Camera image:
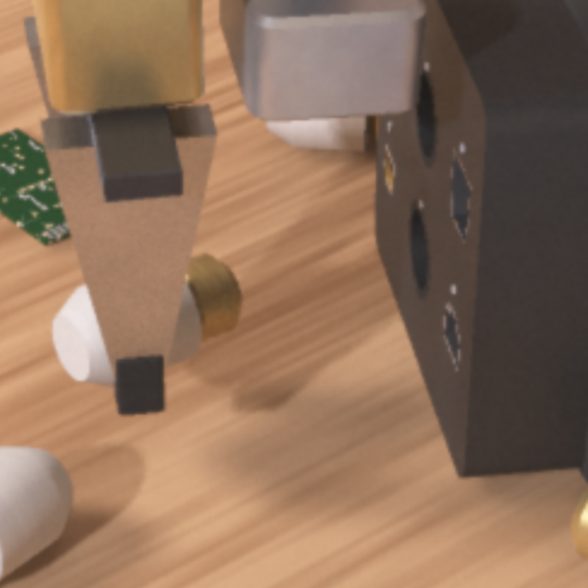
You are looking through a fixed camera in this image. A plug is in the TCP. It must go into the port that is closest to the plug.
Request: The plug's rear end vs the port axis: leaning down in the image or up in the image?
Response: Down

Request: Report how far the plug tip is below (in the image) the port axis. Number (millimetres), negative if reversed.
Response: 5

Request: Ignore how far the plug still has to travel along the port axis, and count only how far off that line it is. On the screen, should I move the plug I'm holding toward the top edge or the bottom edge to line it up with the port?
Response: top

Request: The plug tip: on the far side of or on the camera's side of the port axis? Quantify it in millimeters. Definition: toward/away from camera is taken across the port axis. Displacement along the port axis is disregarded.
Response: Hard to tell from this view: somewhere between 14 mm to the camera's side and 2 mm to the camera's side. I'd look again from closer, or from another side.

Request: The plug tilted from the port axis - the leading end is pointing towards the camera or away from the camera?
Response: Away

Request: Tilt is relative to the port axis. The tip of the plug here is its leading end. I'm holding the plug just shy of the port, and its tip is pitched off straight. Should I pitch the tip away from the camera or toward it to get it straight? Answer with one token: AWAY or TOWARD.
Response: TOWARD

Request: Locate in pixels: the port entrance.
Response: (419, 249)

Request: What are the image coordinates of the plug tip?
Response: (225, 288)

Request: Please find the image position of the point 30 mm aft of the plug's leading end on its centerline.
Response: (108, 333)

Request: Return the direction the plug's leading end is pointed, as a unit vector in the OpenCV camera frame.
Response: [0.83, -0.31, 0.47]

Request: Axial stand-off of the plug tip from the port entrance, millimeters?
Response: 45 mm

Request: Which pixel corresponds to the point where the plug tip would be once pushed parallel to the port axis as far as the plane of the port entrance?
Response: (429, 272)
